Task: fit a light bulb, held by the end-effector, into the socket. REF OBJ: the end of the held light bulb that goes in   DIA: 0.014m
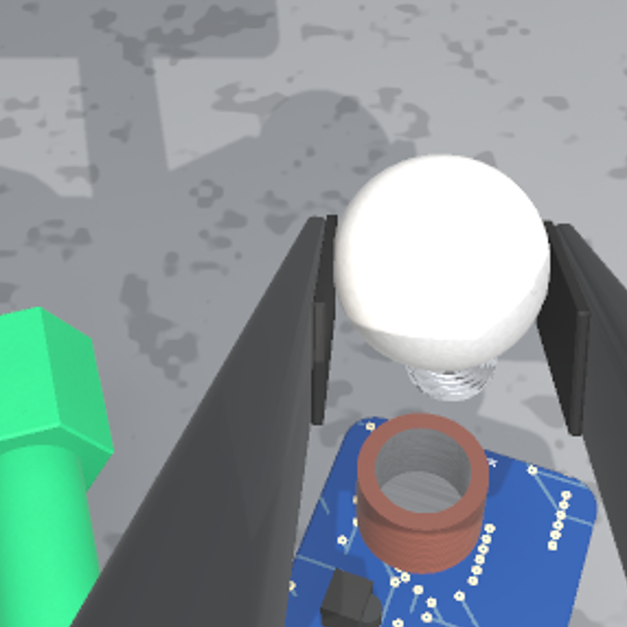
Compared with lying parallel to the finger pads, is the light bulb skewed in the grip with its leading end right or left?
Right
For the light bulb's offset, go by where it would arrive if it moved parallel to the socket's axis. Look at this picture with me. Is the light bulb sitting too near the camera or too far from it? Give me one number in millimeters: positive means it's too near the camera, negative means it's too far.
-8.5 mm
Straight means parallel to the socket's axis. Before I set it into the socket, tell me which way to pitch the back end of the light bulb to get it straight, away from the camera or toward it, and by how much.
Away from the camera by 9.8°
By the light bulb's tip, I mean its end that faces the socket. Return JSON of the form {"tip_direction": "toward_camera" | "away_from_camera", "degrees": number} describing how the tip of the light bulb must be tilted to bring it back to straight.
{"tip_direction": "toward_camera", "degrees": 9.8}
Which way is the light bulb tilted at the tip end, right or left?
Right
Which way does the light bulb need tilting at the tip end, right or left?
Left
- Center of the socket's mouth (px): (423,469)
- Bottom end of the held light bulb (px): (451,362)
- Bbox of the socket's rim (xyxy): [375, 428, 471, 513]
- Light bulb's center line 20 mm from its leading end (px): (444,301)
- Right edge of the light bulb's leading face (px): (495,365)
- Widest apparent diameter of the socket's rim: 97 px
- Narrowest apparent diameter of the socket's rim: 84 px
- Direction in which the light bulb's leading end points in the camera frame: [0.16, 0.53, 0.83]
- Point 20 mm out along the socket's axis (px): (428,401)
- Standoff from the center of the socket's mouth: 18.3 mm
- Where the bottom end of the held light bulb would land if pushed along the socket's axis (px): (444,426)
